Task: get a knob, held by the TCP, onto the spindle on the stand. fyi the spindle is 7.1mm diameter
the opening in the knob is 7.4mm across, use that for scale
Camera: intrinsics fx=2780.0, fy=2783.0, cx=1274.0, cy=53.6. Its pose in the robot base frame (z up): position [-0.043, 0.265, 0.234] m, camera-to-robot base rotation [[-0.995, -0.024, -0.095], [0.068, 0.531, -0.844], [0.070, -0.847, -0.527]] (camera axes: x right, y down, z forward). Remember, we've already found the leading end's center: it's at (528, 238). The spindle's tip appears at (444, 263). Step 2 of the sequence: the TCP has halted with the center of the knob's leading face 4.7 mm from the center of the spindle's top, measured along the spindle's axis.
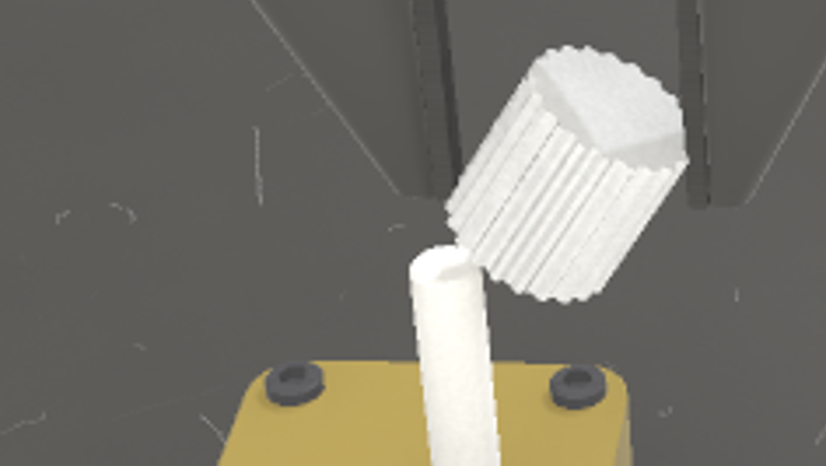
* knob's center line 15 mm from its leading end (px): (598, 133)
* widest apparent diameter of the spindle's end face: 63 px
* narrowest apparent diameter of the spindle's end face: 35 px
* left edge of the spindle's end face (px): (413, 267)
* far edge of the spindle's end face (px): (443, 246)
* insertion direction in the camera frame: [-0.07, 0.85, 0.53]
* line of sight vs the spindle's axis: 54 deg
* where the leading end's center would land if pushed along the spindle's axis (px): (531, 276)
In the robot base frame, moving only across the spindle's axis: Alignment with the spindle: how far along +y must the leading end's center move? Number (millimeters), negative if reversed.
-1.9
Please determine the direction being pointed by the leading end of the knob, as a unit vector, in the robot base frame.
[0.51, 0.01, -0.86]
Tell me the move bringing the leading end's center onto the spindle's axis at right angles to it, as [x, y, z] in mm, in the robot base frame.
[9.0, -1.9, 0.0]
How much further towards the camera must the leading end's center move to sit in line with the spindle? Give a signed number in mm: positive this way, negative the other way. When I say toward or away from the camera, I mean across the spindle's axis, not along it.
-3.9
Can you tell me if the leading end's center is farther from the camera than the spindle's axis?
no
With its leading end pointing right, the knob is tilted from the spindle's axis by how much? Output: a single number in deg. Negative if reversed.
-30
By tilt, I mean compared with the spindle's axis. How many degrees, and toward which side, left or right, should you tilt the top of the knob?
30 degrees, left
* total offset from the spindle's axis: 9.2 mm
